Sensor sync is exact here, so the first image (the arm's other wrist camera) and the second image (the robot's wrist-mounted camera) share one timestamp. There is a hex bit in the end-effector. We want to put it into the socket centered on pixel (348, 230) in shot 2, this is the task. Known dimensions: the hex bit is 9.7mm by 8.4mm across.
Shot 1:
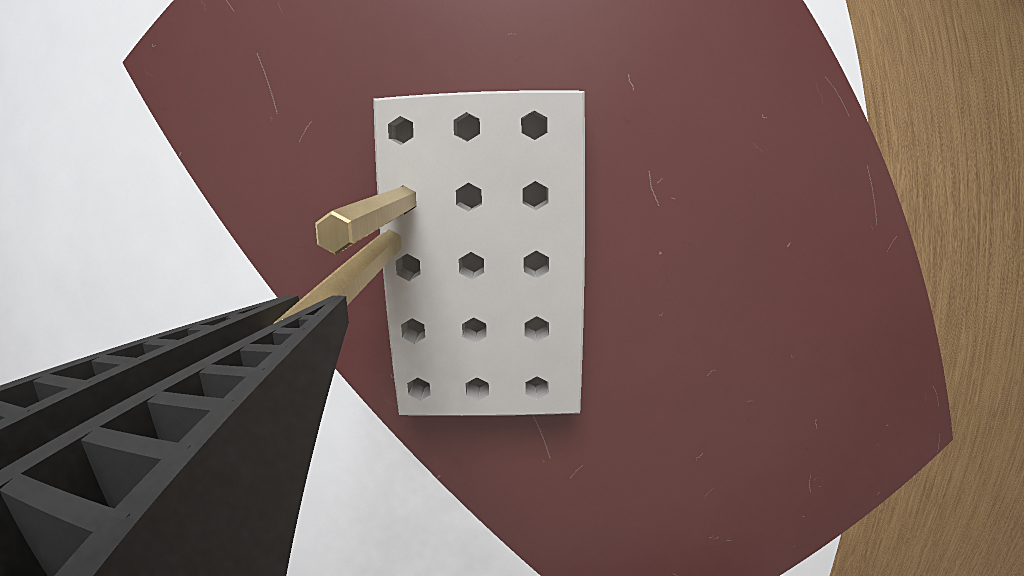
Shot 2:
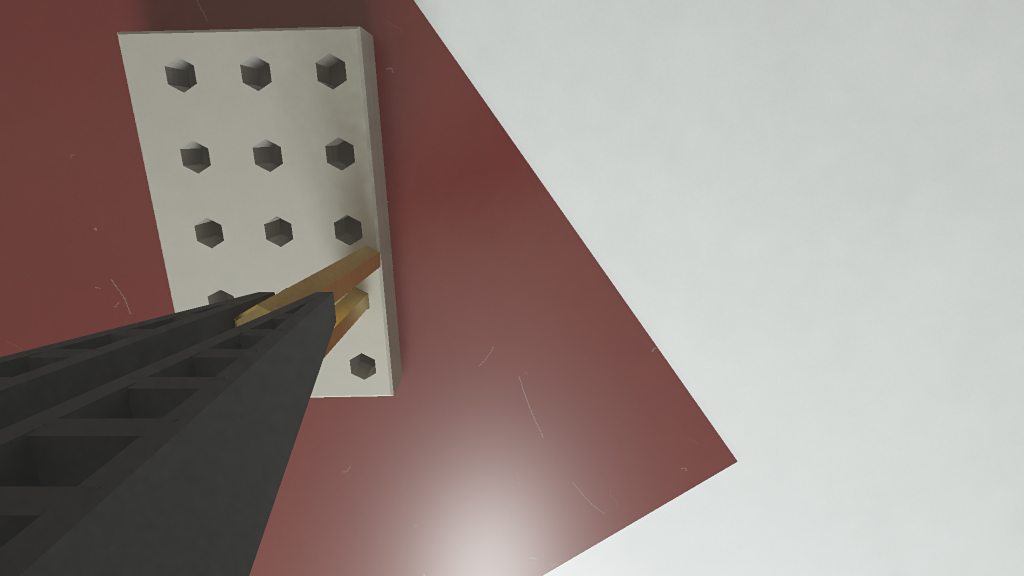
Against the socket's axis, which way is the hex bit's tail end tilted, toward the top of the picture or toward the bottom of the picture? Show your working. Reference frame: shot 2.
Tip at (368, 259)
30 mm back along its center line: (342, 275)
If it were straight, that would be at (339, 282)
The difference has a component of 6.7 px toward the top of the picture
At about 3.43 px/mm, that's 6.7 / 3.43 = 2.0 mm
Its tail end leans asin(2.0 / 30) = 4° that way, so its tip points toward the bottom of the picture
=> up
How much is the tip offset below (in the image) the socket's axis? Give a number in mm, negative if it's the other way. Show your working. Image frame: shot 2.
Tip at (368, 259), socket at (348, 230)
Gap along the axis ≈ 0.4 mm
Pushed straight in, it lands at (368, 258)
Its miss has a component of 28.7 px toward the bottom of the picture
Scale that way ≈ 2.93 px/mm
Offset = 28.7 / 2.93 = 9.8 mm
=> +9.8
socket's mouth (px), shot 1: (408, 267)
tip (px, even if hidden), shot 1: (390, 241)
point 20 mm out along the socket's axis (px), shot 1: (395, 281)
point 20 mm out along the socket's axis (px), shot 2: (327, 241)
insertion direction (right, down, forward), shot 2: [0.00, -0.27, 0.96]
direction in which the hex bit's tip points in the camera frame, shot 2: [-0.04, -0.20, 0.98]
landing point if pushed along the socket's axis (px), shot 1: (390, 241)
